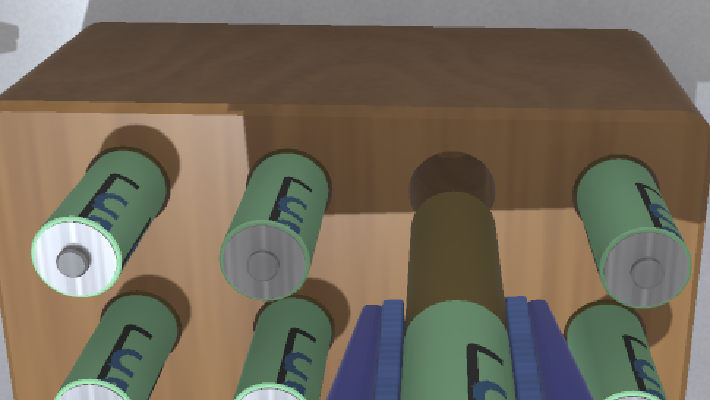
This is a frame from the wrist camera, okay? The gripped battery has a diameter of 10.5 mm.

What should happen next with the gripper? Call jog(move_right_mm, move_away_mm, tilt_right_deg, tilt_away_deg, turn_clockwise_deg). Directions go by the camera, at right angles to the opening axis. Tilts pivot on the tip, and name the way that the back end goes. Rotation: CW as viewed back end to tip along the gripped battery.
jog(0.0, -0.4, 0, 0, 0)
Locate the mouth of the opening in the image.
[452, 191]
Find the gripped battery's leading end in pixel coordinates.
[453, 228]
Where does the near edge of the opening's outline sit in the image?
[450, 151]
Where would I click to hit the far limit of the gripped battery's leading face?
[454, 264]
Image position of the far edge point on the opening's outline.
[453, 230]
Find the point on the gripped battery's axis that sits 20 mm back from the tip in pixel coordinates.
[455, 319]
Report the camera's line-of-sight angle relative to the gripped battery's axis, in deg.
28
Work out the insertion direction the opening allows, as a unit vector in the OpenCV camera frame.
[0.02, -0.31, 0.95]
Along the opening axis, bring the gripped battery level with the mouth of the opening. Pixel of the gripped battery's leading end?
[452, 194]
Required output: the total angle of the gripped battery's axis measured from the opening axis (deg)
0
